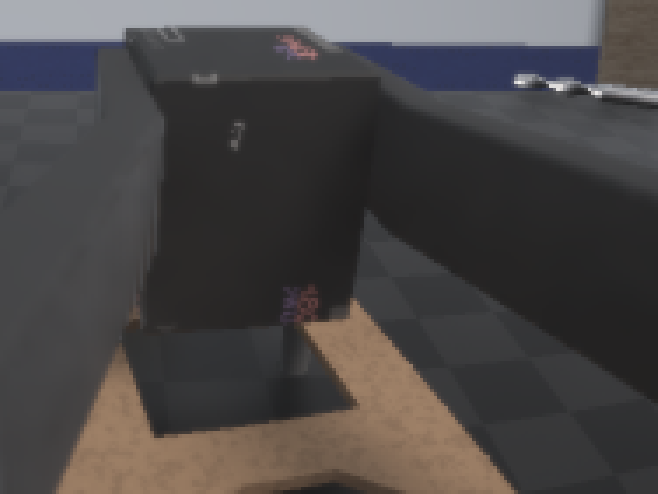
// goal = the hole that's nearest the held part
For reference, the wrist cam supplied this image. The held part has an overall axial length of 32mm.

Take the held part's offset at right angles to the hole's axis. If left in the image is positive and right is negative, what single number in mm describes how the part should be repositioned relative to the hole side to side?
-1.8 mm
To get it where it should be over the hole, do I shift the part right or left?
right
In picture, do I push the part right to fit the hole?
Yes
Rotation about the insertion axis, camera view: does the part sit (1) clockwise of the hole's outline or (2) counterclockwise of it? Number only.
1
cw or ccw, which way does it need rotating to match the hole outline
ccw
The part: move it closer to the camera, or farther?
Closer
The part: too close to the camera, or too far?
Too far
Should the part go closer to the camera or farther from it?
Closer
